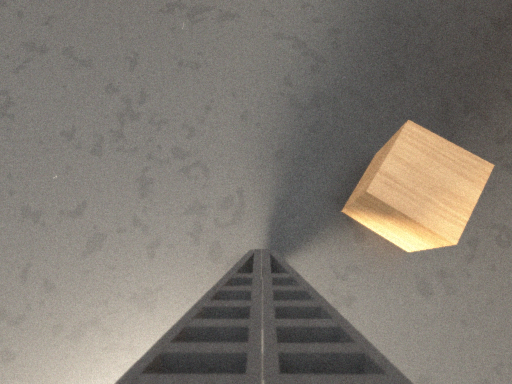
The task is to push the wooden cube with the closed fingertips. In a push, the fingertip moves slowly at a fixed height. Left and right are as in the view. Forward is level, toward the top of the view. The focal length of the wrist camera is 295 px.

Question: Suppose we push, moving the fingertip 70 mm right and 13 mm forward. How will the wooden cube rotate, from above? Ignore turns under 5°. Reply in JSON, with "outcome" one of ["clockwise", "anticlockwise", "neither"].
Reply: {"outcome": "anticlockwise"}

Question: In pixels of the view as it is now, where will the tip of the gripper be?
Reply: (440, 234)

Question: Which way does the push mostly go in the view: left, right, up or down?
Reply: right
